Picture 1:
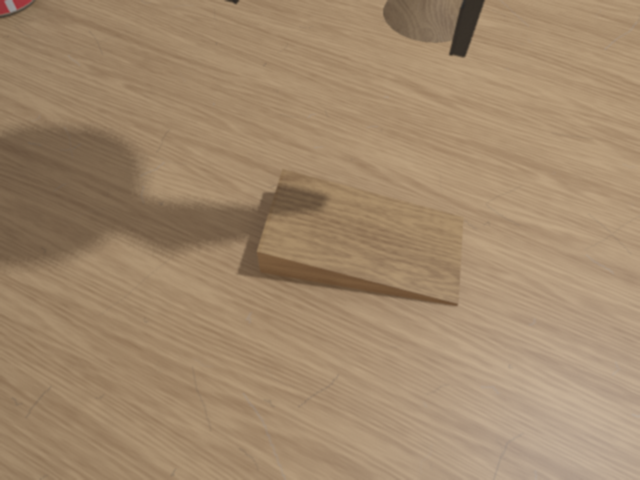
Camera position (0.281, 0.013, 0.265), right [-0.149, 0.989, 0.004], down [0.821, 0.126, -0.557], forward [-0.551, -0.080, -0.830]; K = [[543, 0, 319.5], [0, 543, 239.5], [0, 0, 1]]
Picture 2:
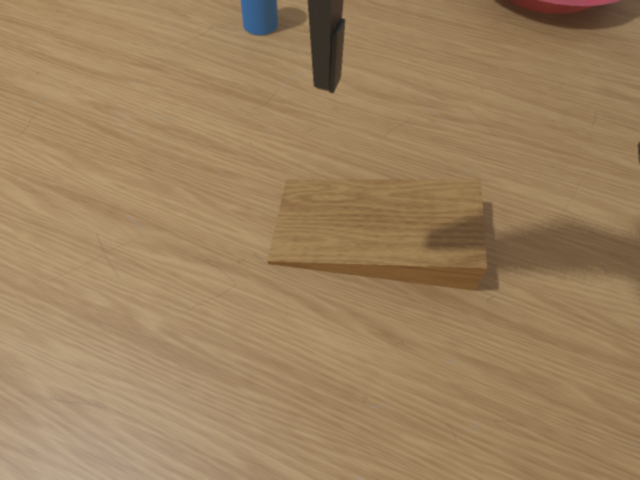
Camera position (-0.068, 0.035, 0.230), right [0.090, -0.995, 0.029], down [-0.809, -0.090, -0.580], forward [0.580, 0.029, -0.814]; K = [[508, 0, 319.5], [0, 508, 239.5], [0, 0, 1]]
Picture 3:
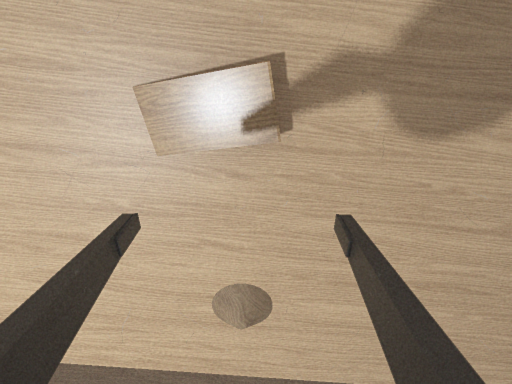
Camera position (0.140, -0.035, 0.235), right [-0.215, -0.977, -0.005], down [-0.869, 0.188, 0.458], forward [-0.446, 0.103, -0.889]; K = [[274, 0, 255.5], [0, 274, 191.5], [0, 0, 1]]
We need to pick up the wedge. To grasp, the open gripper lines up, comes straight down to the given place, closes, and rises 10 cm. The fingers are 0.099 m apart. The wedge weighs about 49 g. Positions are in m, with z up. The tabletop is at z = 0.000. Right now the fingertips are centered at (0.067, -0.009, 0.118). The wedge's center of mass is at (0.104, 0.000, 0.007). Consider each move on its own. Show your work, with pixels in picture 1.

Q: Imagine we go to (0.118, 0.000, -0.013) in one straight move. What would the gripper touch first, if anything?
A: Path of the gripper's tip: (341, 23) to (337, 272)
Height above the table: 0.118 m to -0.013 m
After 0.121 m, a finger hits the wedge at (420, 278).
Answer: The wedge

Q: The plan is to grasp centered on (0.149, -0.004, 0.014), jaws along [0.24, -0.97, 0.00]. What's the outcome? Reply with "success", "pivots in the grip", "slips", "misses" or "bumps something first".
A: Open fingertips: (227, 303) and (416, 288)
Their height above the table: 0.014 m
Way in: clear.
Between the pads: nothing. They close 0.005 m short of it.
Answer: misses

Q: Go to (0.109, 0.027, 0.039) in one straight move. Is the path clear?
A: Path of the gripper's tip: (341, 23) to (393, 213)
Height above the table: 0.118 m to 0.039 m
Nothing is in the way.
Answer: Yes.
